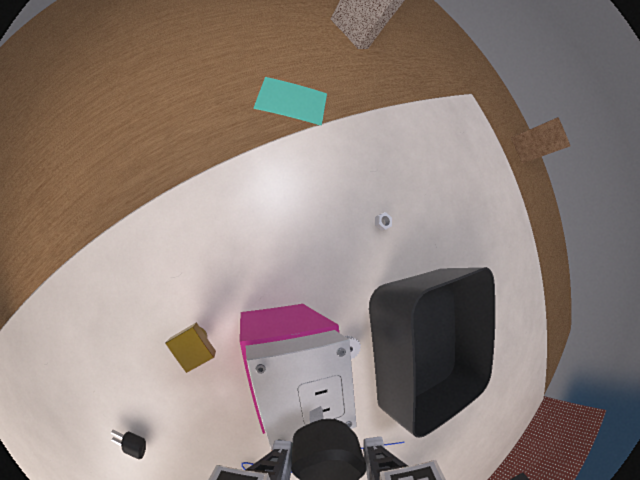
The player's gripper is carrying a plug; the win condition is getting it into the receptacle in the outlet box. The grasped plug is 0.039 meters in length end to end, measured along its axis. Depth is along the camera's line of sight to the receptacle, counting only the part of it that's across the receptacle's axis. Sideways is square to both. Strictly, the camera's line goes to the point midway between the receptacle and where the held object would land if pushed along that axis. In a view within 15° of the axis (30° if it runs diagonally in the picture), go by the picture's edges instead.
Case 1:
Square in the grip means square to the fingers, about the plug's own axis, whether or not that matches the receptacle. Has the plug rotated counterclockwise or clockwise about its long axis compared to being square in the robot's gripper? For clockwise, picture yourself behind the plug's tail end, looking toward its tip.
counterclockwise
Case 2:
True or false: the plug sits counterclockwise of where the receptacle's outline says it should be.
True.
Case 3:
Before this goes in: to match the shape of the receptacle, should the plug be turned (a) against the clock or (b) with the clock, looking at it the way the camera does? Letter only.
b
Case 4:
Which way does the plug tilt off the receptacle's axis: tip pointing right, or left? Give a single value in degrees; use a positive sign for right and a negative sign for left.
15
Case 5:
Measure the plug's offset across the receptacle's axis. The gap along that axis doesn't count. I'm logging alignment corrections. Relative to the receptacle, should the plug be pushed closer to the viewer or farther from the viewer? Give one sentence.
It should be pushed closer to the viewer.
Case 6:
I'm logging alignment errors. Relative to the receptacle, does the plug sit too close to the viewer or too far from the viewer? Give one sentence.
It sits too far from the viewer.
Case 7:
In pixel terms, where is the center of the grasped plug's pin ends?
(322, 416)
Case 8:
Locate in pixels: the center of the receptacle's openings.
(322, 401)
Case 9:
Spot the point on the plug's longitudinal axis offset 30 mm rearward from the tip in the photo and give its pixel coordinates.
(328, 460)
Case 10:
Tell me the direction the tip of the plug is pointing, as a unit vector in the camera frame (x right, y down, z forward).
[-0.06, 0.05, 1.00]
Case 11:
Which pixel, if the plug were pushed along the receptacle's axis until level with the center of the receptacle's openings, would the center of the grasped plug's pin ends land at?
(316, 406)
